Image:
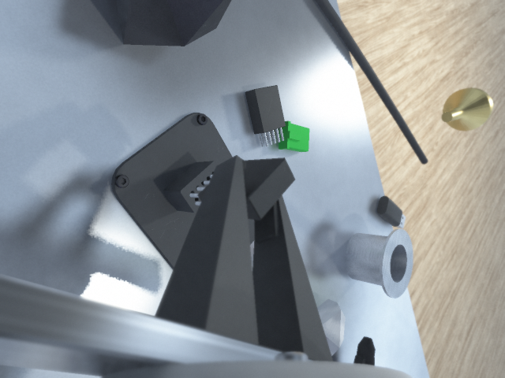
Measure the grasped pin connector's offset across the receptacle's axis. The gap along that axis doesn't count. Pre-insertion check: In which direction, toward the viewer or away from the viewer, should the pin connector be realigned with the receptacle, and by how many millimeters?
Away from the viewer, 18 mm
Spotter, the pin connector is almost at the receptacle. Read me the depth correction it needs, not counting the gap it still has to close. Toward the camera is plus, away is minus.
-18 mm
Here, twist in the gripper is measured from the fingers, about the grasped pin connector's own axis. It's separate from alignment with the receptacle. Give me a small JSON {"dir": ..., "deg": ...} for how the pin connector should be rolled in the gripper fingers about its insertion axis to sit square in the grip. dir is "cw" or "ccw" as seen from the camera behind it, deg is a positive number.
{"dir": "ccw", "deg": 24.6}
